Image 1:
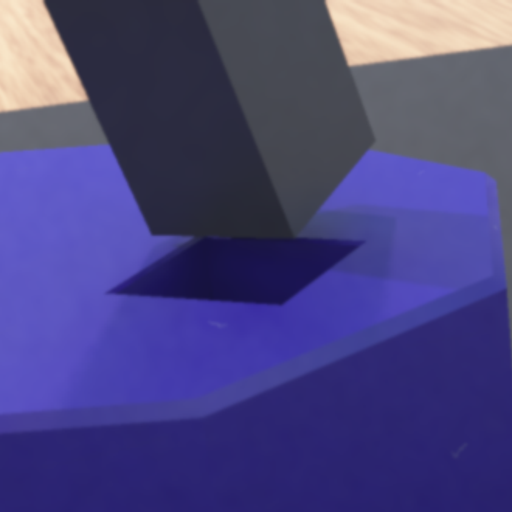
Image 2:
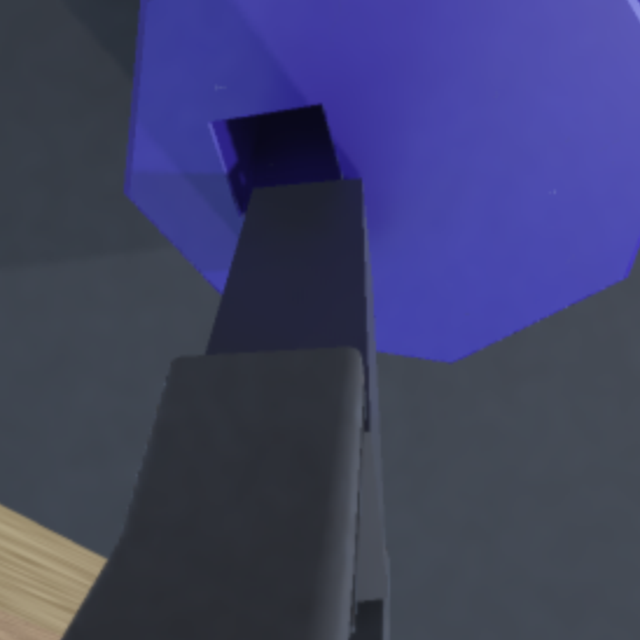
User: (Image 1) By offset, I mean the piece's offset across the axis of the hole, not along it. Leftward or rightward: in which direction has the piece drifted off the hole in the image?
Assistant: Rightward
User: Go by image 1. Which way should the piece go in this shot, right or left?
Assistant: It should go left.
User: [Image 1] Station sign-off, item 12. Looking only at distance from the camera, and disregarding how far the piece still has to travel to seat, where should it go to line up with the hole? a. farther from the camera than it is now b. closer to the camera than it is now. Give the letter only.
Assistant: b
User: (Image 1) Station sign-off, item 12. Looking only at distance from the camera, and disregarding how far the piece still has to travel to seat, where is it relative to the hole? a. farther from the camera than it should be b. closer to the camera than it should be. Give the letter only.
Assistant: a
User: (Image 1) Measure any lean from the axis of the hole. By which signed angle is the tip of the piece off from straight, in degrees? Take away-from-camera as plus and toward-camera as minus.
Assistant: +11.5°
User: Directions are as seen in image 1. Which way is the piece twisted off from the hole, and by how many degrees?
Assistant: Clockwise, 6.3°
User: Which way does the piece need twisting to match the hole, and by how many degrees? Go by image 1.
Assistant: Counterclockwise, 6.3°
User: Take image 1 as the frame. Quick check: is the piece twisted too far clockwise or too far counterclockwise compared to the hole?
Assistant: clockwise
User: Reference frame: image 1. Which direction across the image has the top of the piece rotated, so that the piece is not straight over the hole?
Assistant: Left
